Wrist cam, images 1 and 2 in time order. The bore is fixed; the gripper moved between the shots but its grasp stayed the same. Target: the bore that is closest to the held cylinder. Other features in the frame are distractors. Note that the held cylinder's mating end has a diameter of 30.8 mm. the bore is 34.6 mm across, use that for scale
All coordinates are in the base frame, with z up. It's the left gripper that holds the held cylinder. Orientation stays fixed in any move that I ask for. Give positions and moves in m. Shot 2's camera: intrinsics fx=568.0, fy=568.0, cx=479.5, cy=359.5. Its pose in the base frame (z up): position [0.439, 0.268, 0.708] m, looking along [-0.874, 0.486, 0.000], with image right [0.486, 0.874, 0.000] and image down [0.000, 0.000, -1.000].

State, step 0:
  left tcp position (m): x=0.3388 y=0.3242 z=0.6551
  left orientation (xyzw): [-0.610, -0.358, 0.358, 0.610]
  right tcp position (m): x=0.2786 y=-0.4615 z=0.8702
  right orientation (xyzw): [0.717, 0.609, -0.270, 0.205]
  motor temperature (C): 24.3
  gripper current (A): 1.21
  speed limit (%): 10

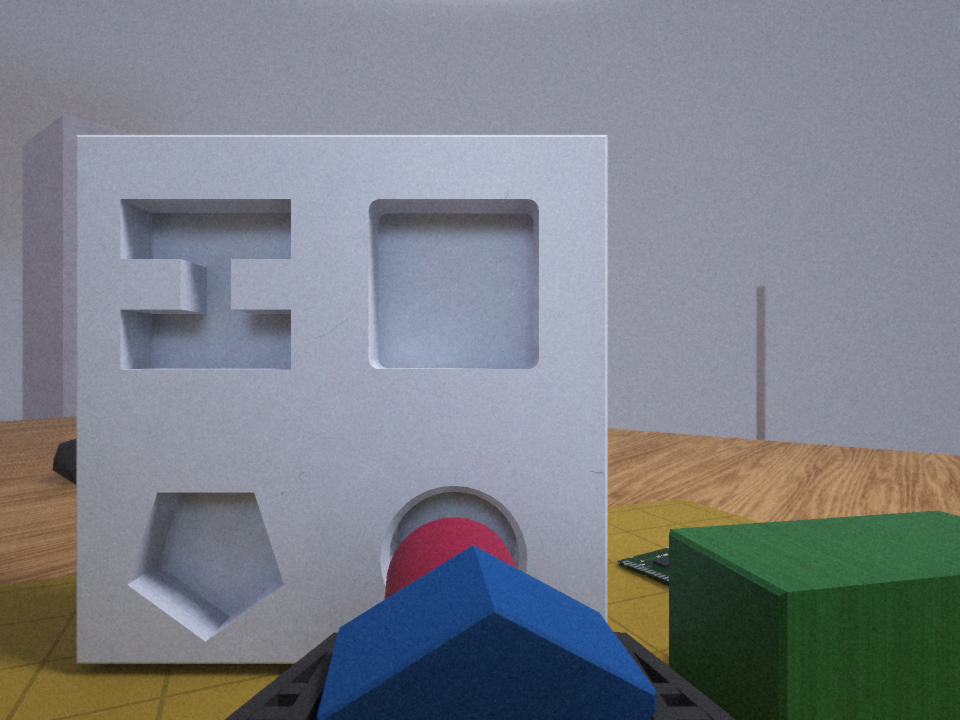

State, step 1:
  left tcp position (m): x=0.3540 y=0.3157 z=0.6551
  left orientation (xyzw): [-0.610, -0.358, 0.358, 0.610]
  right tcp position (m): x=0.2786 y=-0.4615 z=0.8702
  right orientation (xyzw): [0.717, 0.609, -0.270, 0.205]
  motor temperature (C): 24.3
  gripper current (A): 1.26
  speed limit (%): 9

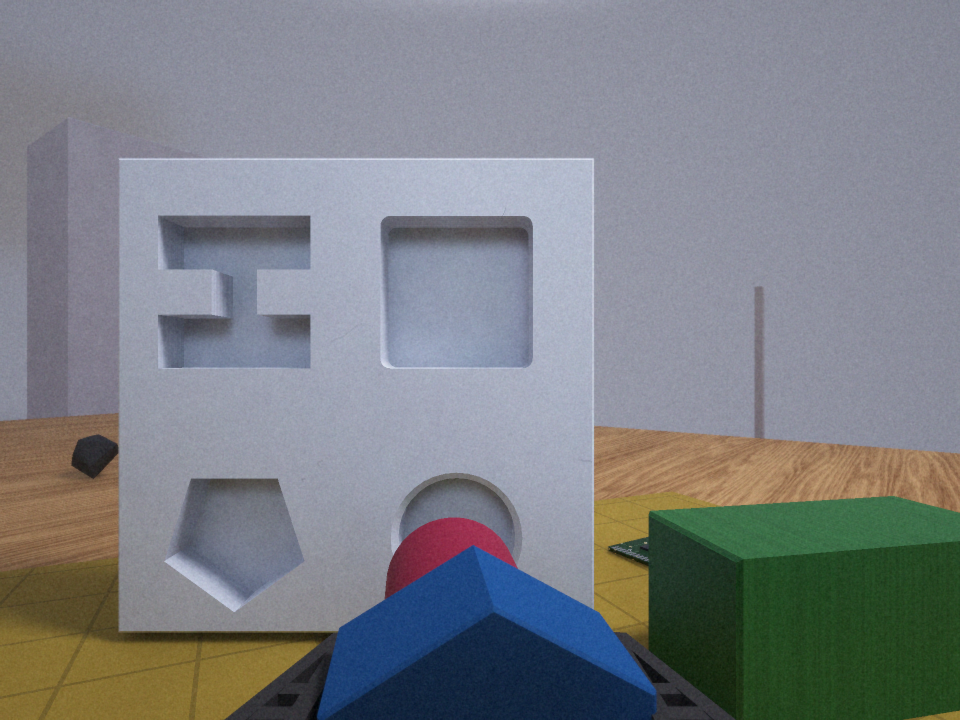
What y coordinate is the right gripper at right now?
-0.4615
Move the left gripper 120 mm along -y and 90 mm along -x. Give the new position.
x=0.2640 y=0.1957 z=0.6551
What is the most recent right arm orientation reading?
[0.717, 0.609, -0.270, 0.205]
